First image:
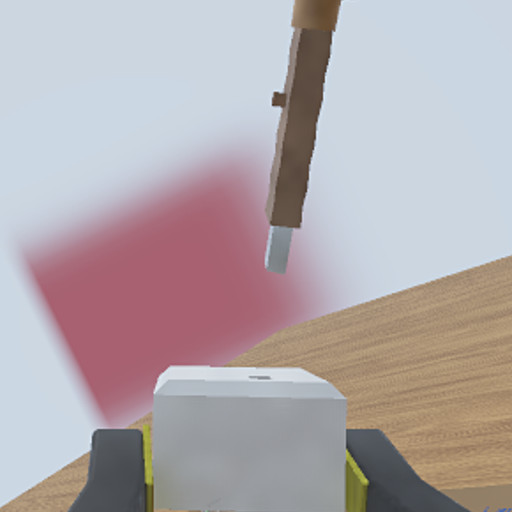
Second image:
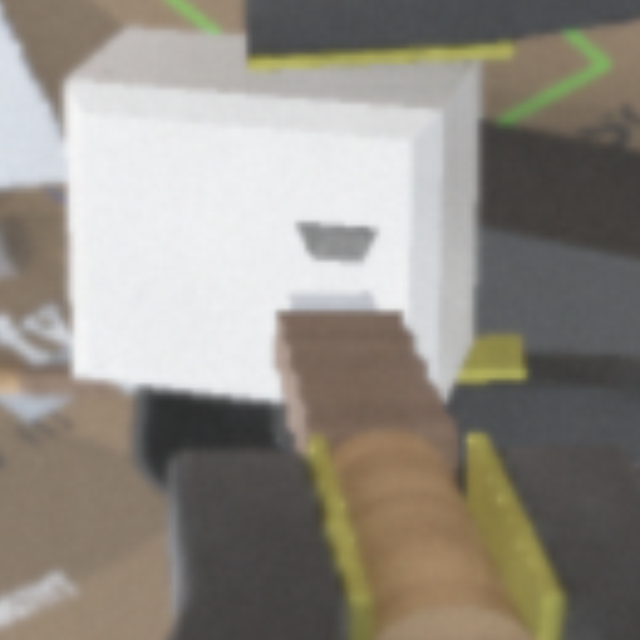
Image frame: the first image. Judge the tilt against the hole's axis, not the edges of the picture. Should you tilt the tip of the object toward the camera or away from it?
toward
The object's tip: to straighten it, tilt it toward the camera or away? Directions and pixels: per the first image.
Toward, by 19°.
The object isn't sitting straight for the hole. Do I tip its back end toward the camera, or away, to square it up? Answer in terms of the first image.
Away
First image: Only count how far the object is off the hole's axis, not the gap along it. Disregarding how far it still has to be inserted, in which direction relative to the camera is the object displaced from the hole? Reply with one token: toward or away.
toward
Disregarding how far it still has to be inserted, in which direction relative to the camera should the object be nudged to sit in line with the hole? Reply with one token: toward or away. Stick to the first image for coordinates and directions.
away
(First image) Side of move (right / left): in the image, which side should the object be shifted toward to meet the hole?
Left
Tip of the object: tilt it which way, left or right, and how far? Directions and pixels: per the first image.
8° to the right
